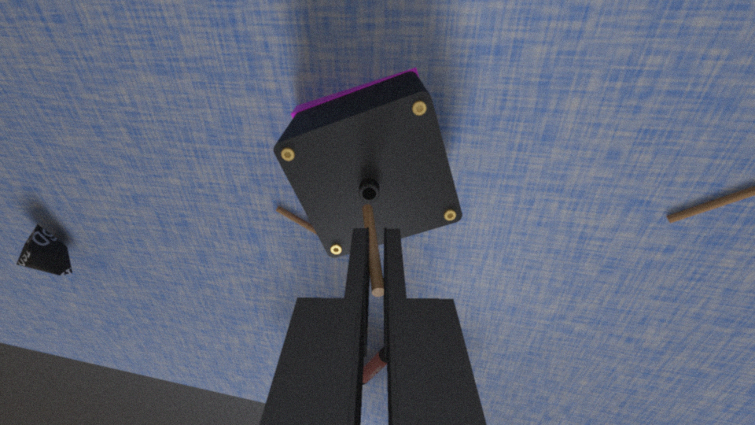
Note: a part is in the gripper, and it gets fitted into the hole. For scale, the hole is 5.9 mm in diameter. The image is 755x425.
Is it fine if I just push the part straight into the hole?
Not yet. Tilt the part's back end 5° to the left and 7° nearer to the camera, pivoting on its tip. Move the part 1 mm to the right and 3 mm nearer to the camera. Then push it straight in.
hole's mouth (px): [369, 193]
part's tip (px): [367, 208]
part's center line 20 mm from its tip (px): [371, 241]
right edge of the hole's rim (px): [376, 194]
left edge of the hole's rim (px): [362, 193]
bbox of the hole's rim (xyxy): [362, 187, 376, 200]
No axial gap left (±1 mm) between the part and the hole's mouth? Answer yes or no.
no
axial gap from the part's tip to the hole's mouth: 6 mm
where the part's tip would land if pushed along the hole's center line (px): [367, 201]
